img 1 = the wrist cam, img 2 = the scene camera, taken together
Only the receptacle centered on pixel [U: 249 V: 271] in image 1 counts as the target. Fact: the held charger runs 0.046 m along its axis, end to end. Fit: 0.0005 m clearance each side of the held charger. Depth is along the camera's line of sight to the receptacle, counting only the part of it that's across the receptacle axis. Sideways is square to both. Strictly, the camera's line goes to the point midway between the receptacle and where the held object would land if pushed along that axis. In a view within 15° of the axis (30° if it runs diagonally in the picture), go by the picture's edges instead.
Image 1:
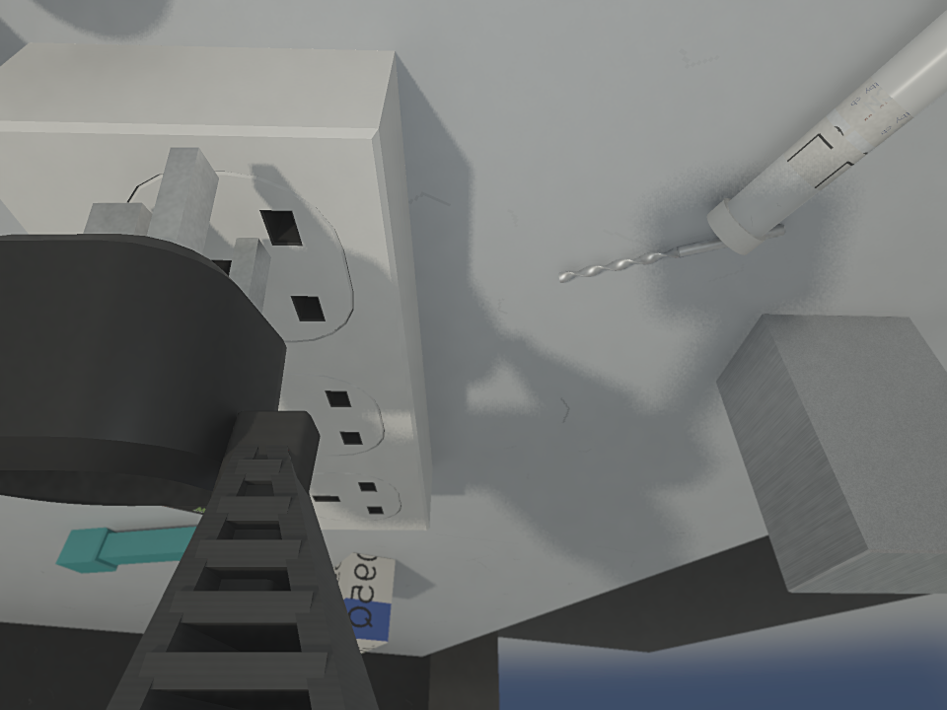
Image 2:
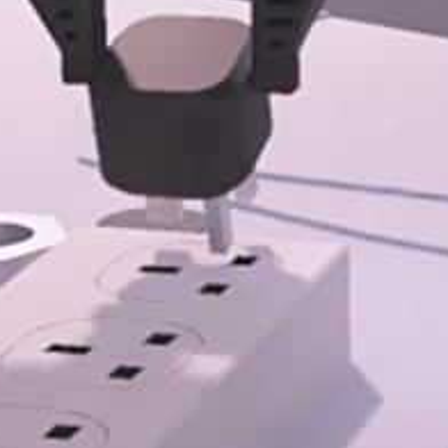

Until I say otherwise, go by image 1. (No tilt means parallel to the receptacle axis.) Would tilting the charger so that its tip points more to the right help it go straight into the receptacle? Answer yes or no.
yes
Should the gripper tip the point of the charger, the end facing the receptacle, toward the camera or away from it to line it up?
Away from it
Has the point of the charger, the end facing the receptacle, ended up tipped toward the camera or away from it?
Toward the camera
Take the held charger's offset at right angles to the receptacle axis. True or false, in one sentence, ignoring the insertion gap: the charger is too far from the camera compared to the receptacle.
False, it is not too far from the camera.
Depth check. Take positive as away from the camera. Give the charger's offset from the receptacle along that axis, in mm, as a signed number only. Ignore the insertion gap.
-13.3
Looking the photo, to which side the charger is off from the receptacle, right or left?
Left
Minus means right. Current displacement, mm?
15.5 mm
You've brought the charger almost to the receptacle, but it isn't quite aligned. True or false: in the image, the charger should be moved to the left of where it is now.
False
